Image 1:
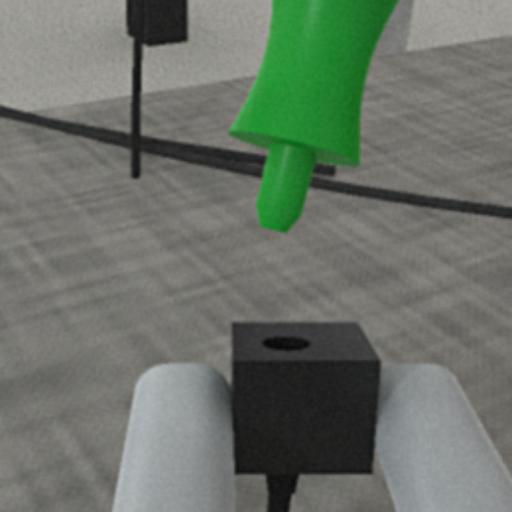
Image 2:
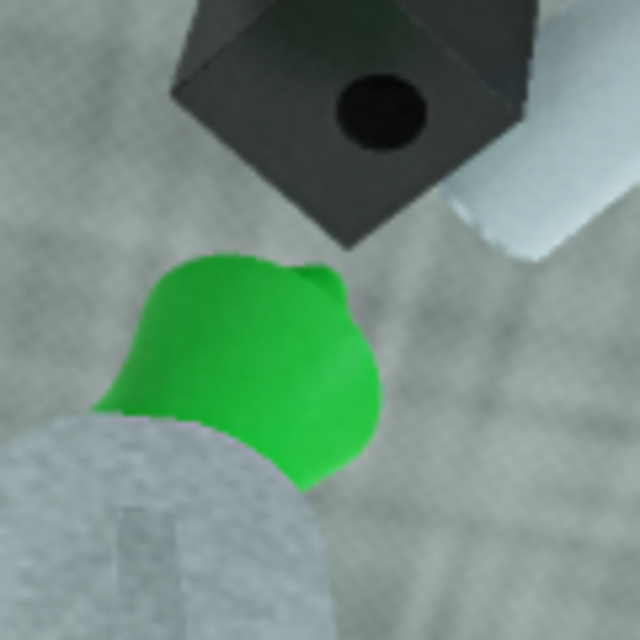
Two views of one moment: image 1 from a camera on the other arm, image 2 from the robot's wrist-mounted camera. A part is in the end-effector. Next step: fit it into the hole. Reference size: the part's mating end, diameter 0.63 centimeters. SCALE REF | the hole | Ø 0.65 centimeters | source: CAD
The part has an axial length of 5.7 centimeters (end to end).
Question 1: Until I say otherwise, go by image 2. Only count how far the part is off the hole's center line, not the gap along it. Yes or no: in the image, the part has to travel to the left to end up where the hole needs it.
No
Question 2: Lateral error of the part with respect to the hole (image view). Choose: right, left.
Left
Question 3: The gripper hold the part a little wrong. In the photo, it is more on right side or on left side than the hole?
Left side
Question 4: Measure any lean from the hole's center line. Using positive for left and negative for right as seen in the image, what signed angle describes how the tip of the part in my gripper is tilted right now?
-17°
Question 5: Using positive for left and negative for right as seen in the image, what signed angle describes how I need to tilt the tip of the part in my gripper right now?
17°
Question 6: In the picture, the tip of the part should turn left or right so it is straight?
left
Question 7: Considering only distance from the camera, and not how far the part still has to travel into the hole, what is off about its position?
It is too far from the camera
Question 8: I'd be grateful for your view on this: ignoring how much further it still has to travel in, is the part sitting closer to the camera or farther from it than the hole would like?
farther
